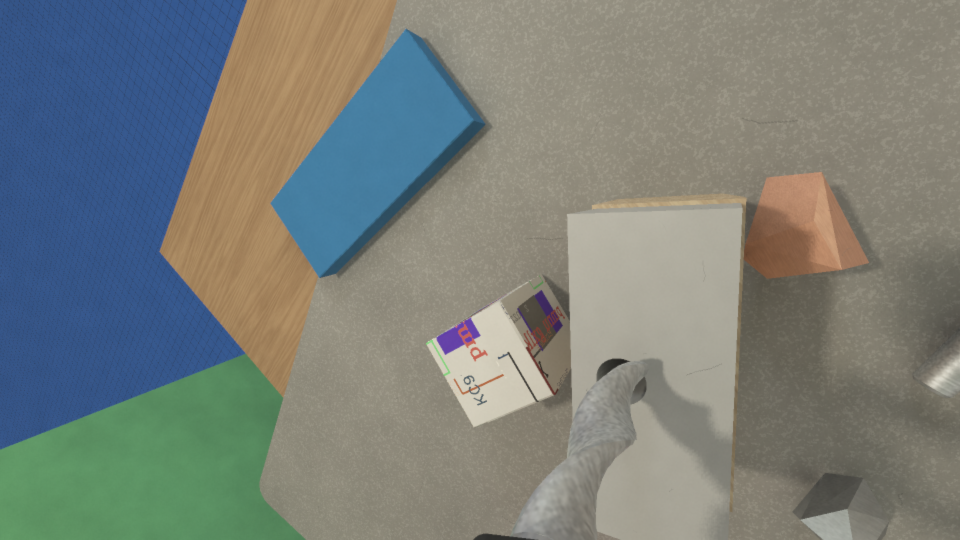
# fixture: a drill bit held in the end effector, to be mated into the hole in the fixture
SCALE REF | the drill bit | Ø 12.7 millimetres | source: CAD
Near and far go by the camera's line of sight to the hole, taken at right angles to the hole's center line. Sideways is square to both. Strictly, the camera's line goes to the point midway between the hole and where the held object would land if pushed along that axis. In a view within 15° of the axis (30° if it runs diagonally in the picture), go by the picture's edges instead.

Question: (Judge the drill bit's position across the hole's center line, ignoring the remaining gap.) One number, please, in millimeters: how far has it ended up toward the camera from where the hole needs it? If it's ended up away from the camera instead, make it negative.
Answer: +6.4 mm

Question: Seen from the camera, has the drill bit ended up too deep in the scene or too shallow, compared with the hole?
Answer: Too shallow

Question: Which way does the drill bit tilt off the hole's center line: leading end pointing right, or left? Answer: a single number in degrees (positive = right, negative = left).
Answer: -3

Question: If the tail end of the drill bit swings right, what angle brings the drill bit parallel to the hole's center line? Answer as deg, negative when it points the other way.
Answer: -3

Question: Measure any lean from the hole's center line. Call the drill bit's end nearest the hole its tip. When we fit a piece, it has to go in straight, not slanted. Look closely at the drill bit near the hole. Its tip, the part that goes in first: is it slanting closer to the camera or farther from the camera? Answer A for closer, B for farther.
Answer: A

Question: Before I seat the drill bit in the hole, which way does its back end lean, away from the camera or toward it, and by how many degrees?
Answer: Away from the camera, by 2 degrees.

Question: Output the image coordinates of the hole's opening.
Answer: (620, 381)

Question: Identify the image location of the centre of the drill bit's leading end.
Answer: (625, 374)

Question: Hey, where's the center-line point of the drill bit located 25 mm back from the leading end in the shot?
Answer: (603, 430)

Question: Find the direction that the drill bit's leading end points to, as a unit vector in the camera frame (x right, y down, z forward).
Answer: [0.48, -0.24, 0.85]

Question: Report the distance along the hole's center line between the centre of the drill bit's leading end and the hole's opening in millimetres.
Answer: 7.7 mm

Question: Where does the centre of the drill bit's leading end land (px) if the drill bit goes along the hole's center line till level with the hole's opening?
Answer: (632, 363)

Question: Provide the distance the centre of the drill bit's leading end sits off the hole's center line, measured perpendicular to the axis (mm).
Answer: 6.4
